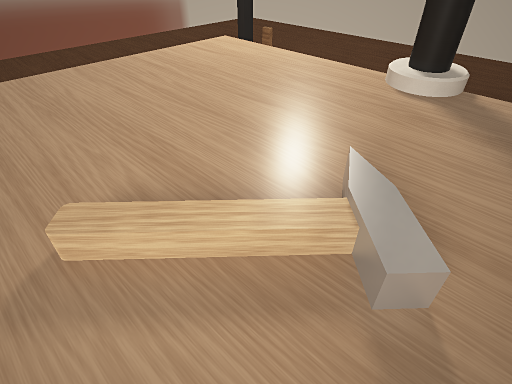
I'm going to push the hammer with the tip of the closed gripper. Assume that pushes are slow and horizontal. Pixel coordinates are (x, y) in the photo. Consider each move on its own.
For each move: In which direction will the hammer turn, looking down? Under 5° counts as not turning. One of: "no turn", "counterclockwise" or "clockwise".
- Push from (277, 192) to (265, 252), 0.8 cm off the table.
counterclockwise
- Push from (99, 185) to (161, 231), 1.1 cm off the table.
counterclockwise
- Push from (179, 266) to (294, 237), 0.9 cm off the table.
clockwise
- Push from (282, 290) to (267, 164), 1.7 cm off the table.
clockwise
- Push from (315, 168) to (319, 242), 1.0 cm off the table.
counterclockwise
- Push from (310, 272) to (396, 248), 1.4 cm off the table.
counterclockwise
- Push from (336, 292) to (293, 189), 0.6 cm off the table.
clockwise
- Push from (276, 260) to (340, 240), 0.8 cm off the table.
clockwise
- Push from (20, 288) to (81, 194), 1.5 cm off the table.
clockwise
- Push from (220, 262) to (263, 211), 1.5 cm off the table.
clockwise
